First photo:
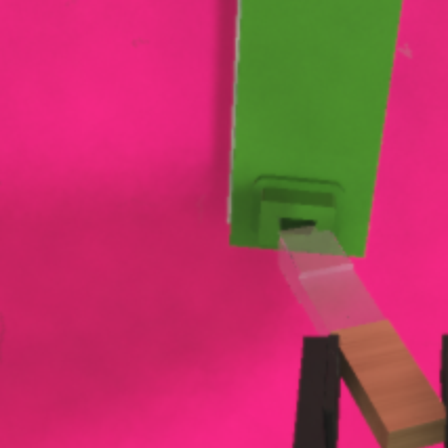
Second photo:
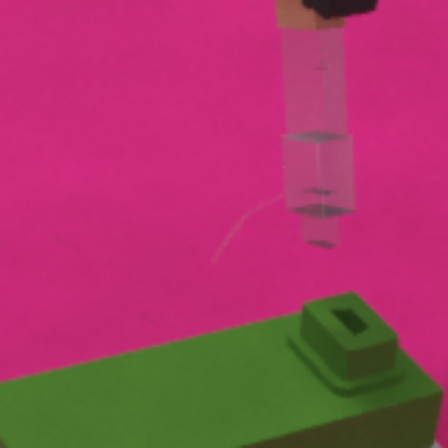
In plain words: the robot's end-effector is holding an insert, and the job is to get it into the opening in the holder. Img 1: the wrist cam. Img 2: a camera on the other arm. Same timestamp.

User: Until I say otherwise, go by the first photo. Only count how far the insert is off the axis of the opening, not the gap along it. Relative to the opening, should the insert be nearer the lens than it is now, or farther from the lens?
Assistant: Farther
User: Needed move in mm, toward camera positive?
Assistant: -8 mm
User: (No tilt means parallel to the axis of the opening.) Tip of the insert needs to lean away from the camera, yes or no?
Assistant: Yes
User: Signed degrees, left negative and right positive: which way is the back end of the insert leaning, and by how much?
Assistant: +20°
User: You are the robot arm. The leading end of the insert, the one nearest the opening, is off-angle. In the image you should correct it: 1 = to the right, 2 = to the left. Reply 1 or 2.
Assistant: 1
